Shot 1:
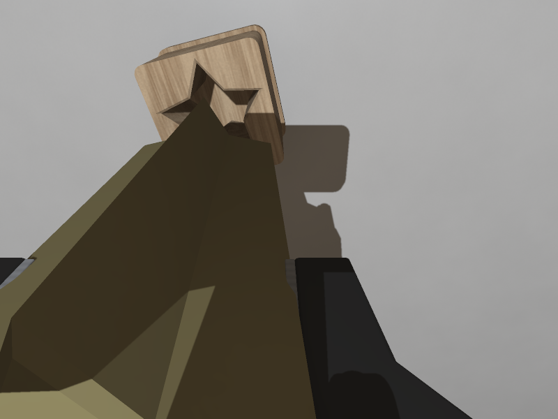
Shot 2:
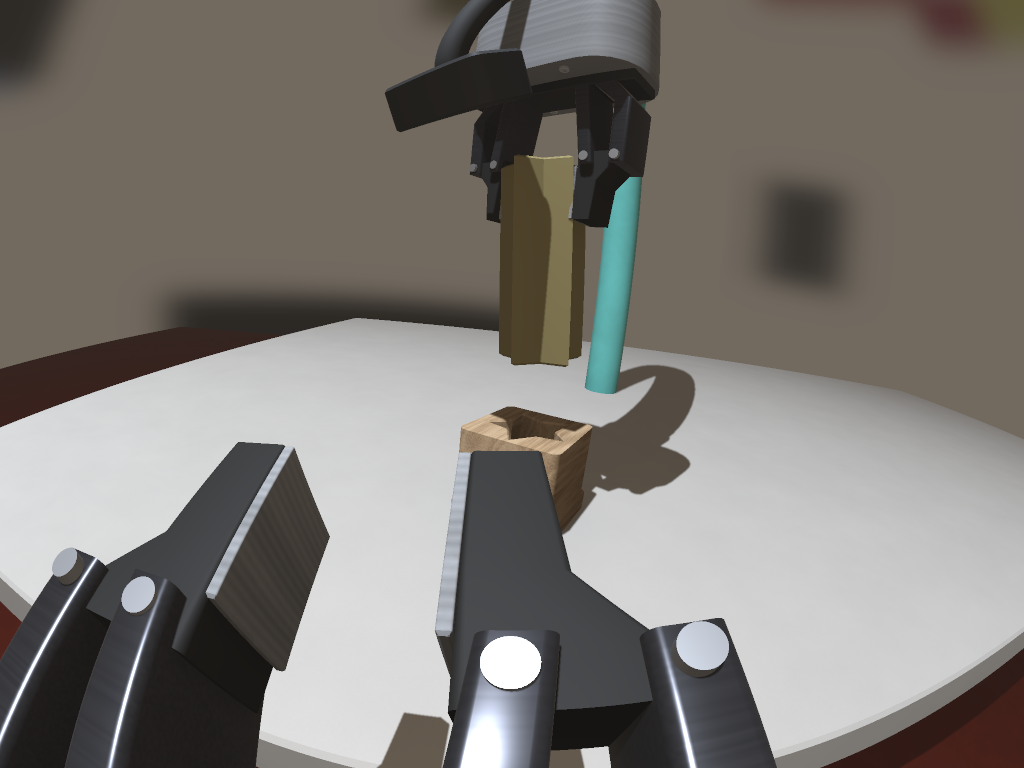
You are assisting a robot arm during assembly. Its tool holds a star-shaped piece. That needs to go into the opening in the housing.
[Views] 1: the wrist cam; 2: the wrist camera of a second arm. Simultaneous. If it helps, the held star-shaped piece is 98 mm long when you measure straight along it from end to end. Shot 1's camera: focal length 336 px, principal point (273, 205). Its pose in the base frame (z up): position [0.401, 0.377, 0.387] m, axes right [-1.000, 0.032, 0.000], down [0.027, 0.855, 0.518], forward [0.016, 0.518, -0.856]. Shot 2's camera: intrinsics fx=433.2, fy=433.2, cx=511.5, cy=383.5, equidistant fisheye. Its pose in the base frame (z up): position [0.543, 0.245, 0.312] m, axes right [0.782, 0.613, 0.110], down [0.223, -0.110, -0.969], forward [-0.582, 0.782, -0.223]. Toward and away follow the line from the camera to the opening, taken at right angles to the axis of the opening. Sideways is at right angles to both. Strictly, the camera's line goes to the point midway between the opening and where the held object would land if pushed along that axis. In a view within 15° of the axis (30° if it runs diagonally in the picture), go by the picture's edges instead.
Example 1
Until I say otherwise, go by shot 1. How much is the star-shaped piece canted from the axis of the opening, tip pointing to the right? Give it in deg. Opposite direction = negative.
0
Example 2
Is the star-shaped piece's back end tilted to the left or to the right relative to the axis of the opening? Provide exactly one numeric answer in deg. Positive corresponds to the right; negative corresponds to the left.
0
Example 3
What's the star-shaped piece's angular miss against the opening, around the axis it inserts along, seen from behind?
13 degrees clockwise
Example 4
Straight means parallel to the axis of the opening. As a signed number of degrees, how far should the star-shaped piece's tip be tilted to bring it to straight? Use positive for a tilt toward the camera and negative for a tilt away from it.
+6°
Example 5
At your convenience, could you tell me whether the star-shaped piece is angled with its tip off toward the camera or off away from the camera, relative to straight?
Away
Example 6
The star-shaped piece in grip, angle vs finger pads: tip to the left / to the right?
Left
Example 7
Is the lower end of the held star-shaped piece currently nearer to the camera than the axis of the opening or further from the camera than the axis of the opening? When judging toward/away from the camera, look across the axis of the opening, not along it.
Further
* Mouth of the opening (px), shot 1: (214, 118)
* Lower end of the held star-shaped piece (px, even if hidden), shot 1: (210, 162)
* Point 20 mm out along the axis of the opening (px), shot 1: (206, 134)
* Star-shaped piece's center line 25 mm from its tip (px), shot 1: (200, 190)
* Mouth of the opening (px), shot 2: (530, 427)
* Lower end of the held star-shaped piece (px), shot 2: (539, 359)
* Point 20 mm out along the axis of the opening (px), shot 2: (535, 388)
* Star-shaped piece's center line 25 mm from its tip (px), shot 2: (541, 309)
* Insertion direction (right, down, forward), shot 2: [-0.11, 0.97, 0.22]
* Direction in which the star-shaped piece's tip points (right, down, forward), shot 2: [-0.01, 0.97, 0.26]
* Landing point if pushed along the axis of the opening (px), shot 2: (531, 423)
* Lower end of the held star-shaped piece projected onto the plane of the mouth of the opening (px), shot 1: (222, 131)
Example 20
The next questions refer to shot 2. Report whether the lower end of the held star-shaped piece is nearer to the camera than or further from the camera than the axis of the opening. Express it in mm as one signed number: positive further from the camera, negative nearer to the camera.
6.4
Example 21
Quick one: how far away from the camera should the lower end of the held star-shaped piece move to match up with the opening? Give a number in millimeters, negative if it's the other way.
-6.4
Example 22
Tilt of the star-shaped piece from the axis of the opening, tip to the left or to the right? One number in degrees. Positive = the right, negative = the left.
5
